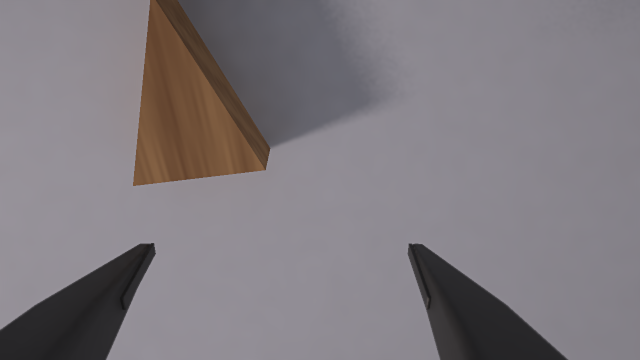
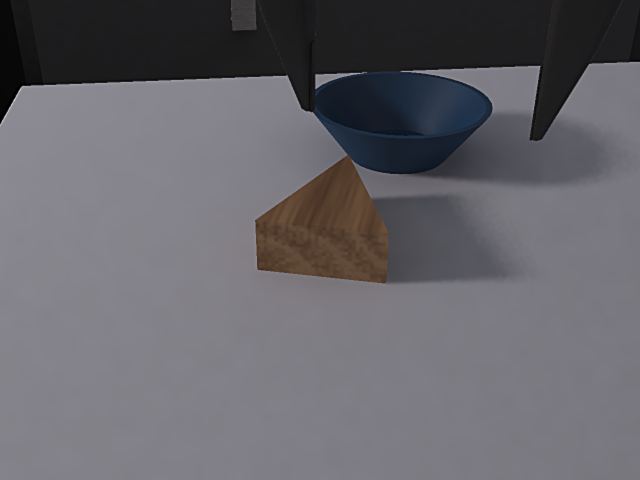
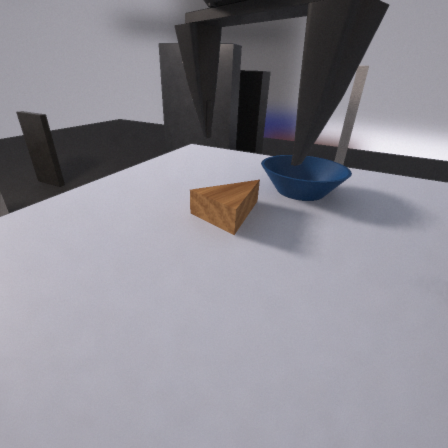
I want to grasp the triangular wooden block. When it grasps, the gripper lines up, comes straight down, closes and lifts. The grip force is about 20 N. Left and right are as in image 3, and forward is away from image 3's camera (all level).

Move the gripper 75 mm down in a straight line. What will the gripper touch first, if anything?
The triangular wooden block
